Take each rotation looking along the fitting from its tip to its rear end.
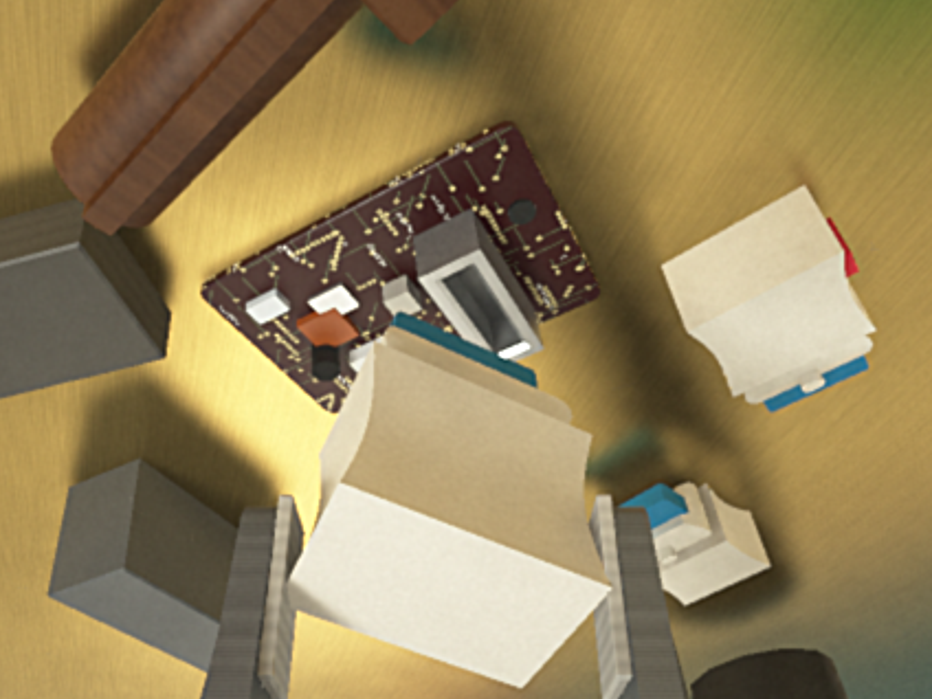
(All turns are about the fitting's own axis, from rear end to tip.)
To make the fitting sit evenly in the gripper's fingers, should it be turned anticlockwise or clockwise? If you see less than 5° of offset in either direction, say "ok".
clockwise
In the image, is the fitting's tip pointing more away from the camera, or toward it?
away
